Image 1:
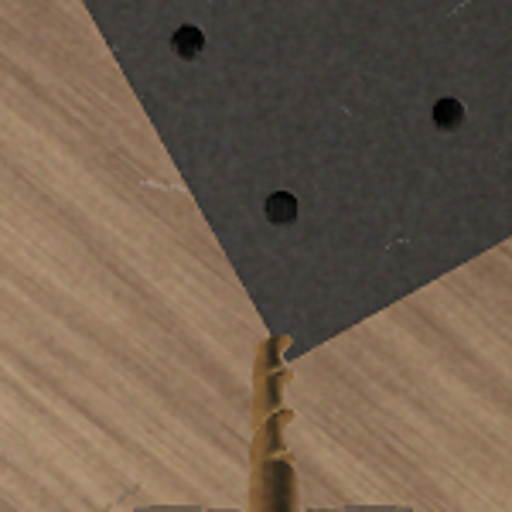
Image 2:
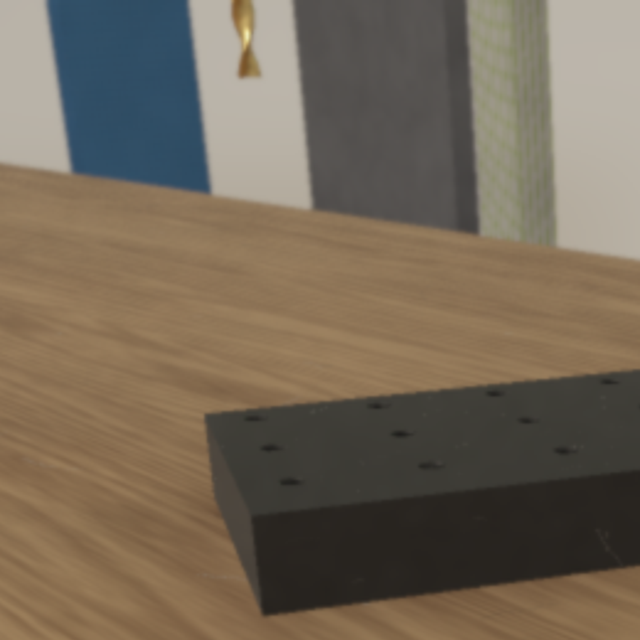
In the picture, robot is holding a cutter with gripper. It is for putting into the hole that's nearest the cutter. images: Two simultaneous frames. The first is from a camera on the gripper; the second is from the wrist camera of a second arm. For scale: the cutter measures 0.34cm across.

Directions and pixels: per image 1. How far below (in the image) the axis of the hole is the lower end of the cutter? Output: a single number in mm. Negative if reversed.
-3
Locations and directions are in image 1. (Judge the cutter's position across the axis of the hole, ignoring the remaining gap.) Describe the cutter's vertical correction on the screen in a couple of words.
Move it down
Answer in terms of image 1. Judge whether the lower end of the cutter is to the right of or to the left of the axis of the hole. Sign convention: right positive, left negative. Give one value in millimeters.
-1
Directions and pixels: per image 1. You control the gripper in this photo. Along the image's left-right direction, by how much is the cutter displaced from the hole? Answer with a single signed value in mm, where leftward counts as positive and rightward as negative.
+1 mm
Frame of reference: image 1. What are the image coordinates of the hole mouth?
(282, 207)
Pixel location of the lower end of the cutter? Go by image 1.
(273, 345)
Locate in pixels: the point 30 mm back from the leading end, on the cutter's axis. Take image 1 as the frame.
(273, 493)
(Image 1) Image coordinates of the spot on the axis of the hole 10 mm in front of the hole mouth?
(283, 229)
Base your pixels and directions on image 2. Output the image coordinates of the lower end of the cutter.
(250, 77)
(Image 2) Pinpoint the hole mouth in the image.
(292, 481)
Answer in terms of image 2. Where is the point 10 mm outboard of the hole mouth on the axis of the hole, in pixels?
(285, 419)
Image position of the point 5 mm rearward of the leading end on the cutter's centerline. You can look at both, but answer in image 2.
(246, 40)
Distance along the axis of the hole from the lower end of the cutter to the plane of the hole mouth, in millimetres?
60 mm
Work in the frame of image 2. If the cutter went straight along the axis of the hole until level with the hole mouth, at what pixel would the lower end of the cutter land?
(292, 476)
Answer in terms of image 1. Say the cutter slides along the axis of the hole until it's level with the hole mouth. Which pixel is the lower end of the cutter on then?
(273, 182)
